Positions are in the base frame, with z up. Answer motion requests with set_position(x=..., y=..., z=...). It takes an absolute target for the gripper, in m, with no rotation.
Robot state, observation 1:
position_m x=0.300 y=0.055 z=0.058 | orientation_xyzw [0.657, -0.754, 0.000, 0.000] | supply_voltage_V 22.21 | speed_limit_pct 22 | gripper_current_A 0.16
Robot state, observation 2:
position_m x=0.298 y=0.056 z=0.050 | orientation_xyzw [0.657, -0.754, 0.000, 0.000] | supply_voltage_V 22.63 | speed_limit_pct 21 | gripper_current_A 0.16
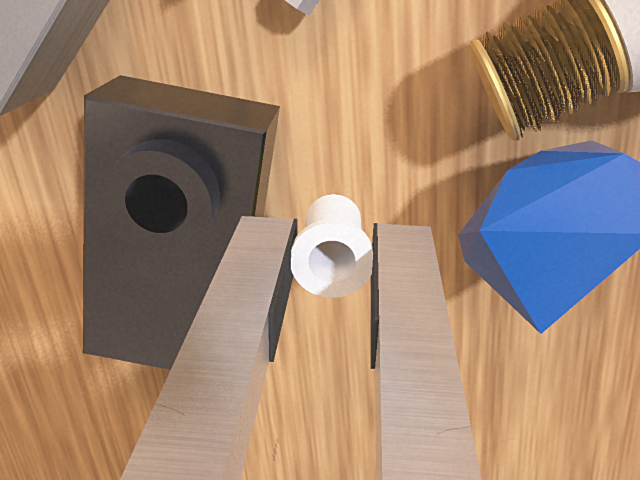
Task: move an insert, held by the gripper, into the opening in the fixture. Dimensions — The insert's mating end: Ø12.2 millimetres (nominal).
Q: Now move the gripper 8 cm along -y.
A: set_position(x=0.298, y=-0.024, z=0.050)
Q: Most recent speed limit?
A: 21%
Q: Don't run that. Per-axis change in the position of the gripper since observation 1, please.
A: x=-0.002 y=0.001 z=-0.008
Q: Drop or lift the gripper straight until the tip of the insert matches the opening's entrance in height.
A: set_position(x=0.298, y=0.056, z=0.042)
